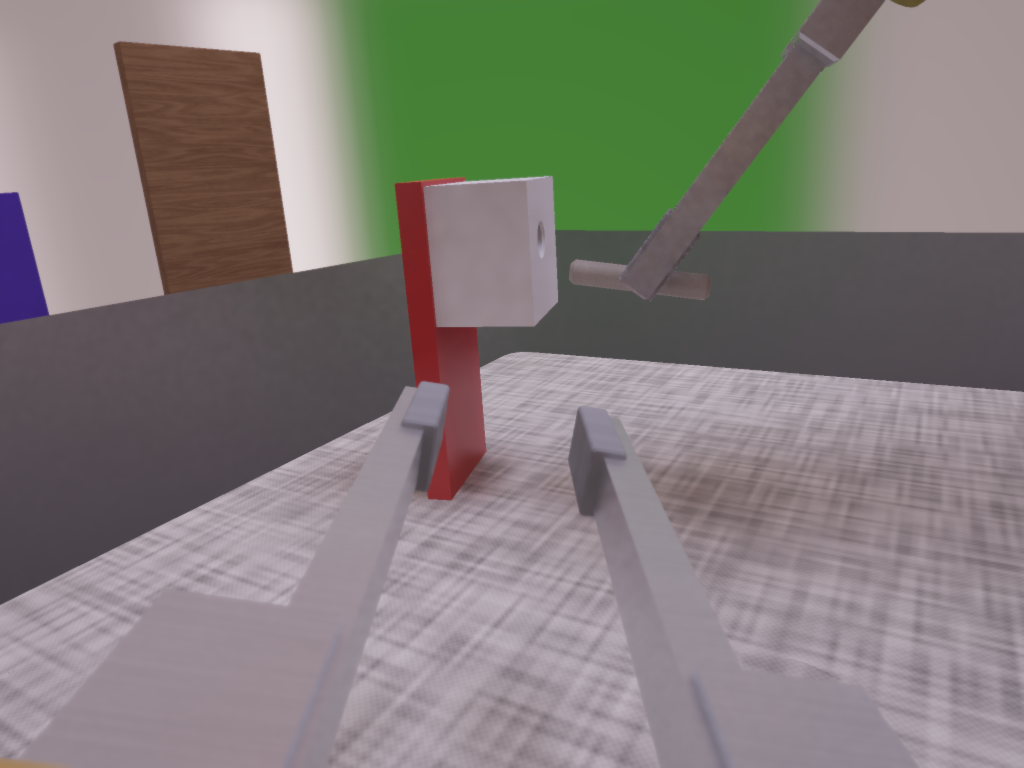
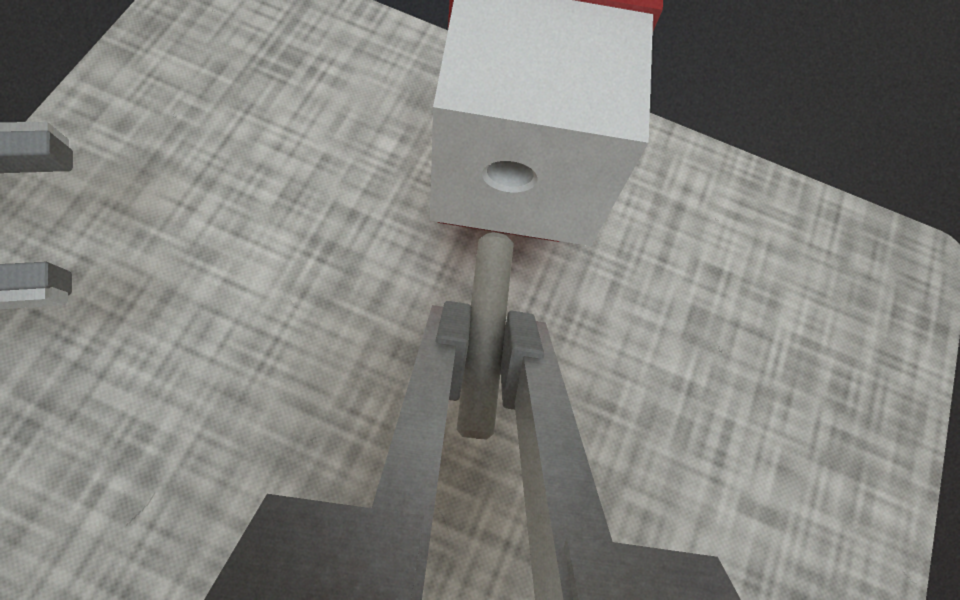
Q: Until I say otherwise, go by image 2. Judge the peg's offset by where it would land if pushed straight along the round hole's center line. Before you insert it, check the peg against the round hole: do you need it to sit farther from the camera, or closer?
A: Closer
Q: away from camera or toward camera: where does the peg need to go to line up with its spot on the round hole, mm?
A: toward camera, 12 mm
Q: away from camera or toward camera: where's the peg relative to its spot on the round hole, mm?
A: away from camera, 12 mm
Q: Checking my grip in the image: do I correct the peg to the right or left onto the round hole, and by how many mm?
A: Right, 1 mm
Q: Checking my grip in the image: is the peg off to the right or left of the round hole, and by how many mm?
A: Left, 1 mm
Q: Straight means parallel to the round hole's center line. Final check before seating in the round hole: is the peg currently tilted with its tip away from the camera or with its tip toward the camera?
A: It is tilted with its tip 9° toward the camera.
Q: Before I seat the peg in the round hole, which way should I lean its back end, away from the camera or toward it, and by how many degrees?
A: Toward the camera, by 9 degrees.
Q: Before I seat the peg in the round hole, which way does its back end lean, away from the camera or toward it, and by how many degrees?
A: Away from the camera, by 9 degrees.
